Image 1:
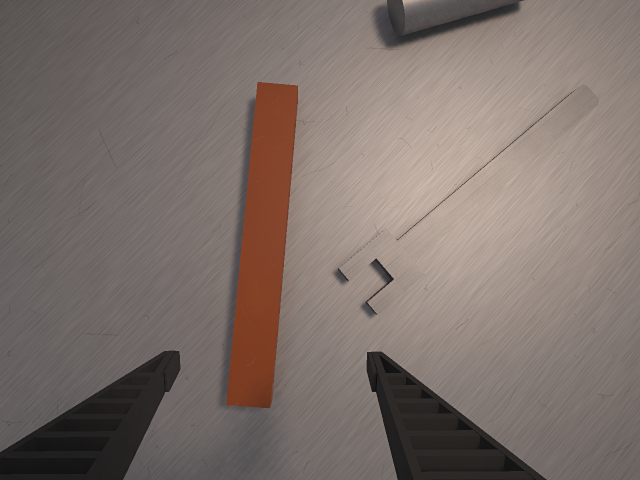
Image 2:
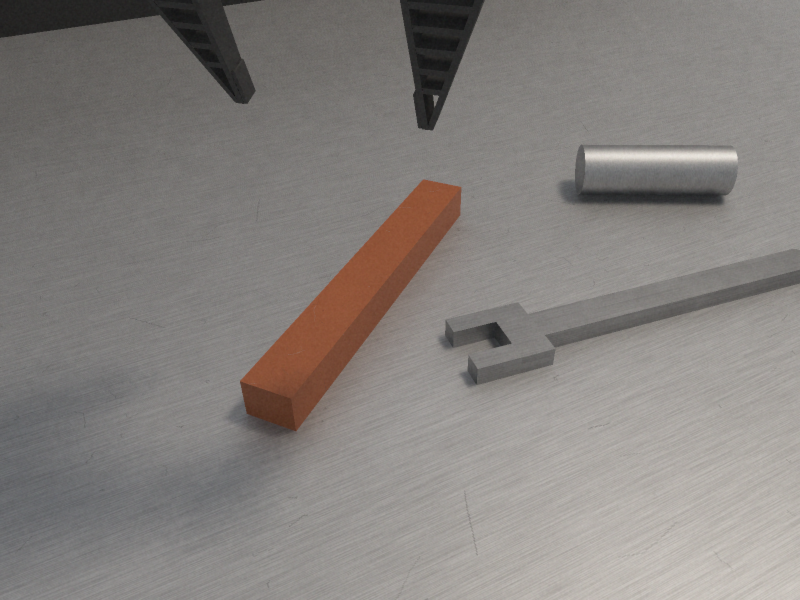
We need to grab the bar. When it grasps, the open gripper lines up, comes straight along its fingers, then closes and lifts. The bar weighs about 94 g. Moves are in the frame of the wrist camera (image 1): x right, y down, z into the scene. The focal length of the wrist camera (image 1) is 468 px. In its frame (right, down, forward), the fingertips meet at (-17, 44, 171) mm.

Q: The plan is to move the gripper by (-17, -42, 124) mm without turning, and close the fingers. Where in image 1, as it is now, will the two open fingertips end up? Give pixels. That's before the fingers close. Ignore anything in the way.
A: (212, 242) and (320, 244)

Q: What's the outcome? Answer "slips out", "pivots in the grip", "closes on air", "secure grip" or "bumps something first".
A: secure grip

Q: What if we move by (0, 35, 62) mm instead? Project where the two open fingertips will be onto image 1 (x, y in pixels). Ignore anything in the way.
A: (217, 399) and (354, 399)

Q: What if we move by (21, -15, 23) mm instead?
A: (248, 308) and (412, 310)

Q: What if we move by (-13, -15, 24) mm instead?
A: (165, 308) and (329, 309)

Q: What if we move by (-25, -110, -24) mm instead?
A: (77, 27) and (295, 33)
